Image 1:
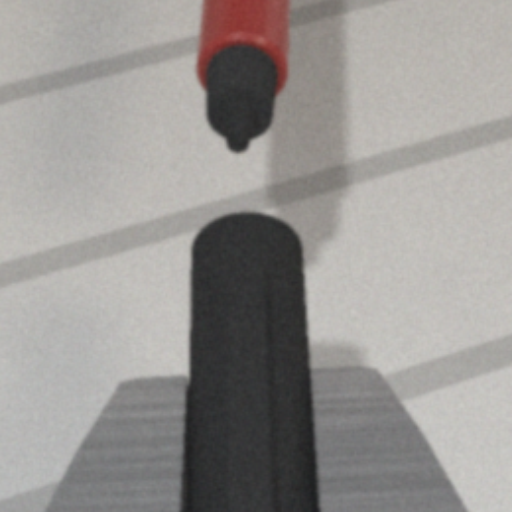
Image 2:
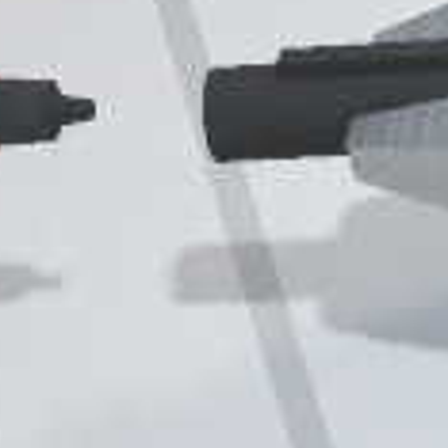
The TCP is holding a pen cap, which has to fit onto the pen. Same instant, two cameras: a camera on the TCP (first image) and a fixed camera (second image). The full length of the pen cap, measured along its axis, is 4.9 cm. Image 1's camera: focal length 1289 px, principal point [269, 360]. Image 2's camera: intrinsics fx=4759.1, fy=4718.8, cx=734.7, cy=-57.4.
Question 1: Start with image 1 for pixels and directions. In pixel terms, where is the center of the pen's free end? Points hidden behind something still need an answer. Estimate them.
[237, 144]

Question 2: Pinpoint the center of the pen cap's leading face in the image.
[247, 251]

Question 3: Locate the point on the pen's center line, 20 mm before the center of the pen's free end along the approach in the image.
[230, 265]

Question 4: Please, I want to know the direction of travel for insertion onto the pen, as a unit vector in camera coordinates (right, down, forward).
[0.02, -0.76, 0.64]

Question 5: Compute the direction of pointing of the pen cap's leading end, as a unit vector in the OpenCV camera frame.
[-0.03, -0.76, 0.65]

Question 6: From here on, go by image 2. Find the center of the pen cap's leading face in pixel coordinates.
[213, 114]

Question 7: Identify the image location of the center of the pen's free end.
[92, 109]

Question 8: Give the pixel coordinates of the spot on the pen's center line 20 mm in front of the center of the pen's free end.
[242, 105]

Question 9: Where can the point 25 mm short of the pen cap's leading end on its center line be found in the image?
[403, 104]

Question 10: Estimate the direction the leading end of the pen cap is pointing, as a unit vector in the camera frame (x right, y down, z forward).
[-0.99, 0.06, 0.12]

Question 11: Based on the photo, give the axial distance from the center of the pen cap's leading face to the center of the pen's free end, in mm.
15.4 mm

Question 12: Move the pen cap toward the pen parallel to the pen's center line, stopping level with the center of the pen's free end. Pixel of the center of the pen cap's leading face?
[98, 117]

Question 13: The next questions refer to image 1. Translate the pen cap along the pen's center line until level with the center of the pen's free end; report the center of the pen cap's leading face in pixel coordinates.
[251, 159]

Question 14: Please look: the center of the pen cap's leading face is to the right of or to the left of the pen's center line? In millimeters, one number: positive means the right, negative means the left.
1.7

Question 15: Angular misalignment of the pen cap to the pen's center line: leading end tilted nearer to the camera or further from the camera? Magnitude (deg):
0 degrees

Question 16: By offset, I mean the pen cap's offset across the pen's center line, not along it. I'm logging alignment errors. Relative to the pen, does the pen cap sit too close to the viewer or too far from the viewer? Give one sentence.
It sits too far from the viewer.

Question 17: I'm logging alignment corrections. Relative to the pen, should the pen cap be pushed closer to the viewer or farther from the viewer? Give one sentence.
It should be pushed closer to the viewer.

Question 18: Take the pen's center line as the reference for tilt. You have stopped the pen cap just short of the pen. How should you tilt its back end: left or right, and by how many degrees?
Left, 3°

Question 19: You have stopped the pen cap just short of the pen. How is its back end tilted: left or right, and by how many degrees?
Right, 3°
